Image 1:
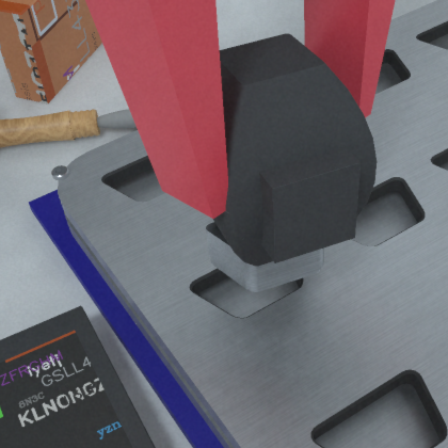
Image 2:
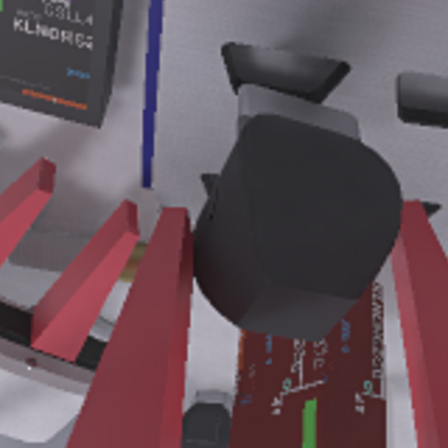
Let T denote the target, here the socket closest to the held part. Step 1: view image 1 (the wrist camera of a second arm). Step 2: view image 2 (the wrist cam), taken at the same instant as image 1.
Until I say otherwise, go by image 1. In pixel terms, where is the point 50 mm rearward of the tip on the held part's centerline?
(268, 88)
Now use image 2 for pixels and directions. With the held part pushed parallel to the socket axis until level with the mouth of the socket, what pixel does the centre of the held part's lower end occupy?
(290, 94)
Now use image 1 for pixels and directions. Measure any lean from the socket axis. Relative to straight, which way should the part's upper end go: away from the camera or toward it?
Its upper end should go toward the camera.
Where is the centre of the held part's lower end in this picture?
(274, 263)
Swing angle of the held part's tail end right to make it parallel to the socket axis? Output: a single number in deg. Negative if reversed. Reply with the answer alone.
3
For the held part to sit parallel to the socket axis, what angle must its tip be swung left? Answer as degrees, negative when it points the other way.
3
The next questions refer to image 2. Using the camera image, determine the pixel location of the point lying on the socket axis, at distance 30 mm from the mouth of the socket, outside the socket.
(274, 171)
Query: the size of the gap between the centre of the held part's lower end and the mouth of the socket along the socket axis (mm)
10.0 mm
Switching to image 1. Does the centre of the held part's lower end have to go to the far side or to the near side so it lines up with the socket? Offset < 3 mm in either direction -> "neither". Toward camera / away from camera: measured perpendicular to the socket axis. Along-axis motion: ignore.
neither
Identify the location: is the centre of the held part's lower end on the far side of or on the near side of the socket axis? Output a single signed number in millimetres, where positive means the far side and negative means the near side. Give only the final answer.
-2.3
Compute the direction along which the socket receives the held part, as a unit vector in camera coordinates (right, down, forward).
[0.06, 0.60, 0.80]
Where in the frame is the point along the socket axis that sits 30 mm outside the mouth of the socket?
(252, 203)
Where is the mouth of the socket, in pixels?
(253, 280)
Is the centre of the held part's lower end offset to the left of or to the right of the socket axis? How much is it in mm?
right, 5.8 mm
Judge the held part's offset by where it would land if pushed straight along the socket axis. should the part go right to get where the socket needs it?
no
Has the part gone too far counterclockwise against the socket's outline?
No
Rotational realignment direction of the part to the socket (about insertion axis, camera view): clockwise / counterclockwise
counterclockwise
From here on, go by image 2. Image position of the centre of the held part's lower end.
(288, 122)
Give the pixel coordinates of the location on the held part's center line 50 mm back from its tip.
(293, 287)
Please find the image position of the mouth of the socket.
(281, 78)
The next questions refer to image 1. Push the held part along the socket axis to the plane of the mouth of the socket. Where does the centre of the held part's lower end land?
(274, 286)
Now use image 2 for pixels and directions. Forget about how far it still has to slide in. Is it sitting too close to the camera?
No
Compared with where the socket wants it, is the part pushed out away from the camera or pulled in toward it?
Pushed out
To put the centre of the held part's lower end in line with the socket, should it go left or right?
left
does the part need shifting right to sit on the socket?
no
